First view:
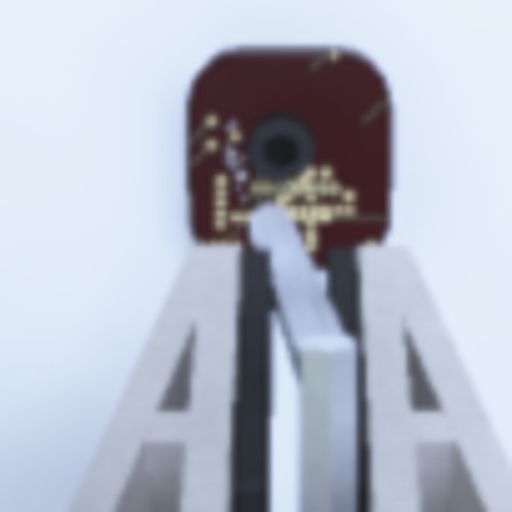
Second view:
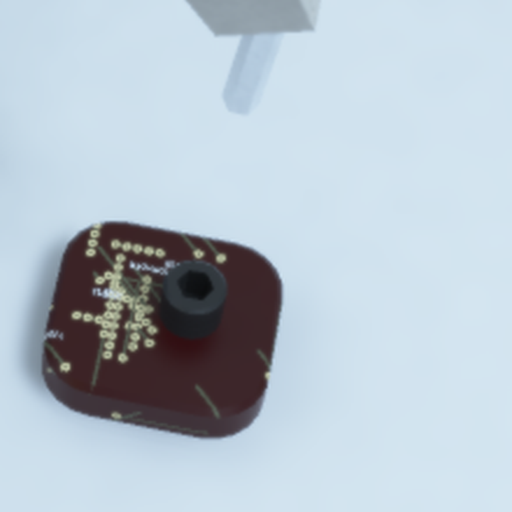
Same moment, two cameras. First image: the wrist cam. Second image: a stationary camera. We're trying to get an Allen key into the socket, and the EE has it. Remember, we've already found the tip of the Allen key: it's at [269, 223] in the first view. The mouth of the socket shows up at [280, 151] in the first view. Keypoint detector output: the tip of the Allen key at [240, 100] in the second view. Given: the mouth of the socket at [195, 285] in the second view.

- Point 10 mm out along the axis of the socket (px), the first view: [278, 172]
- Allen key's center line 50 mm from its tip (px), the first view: [326, 373]
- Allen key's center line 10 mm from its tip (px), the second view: [257, 50]
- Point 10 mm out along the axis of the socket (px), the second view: [204, 235]
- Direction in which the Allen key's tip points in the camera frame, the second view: [-0.07, 0.48, 0.87]
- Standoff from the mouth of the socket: 35 mm
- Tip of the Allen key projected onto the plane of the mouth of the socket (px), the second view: [206, 285]
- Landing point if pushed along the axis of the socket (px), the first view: [279, 140]
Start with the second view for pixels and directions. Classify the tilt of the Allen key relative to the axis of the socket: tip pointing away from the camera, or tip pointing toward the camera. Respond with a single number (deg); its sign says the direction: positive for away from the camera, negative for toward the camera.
+5.6
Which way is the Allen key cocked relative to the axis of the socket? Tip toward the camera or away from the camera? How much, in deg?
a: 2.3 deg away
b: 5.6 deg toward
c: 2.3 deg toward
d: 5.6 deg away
d
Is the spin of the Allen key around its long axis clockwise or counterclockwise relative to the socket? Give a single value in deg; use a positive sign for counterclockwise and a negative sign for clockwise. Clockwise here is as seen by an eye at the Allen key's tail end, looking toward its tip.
0.0
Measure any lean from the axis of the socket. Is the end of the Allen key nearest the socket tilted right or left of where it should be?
left
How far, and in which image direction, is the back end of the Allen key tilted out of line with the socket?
4.4° to the right
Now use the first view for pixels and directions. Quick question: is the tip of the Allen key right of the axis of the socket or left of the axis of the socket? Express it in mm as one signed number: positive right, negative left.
0
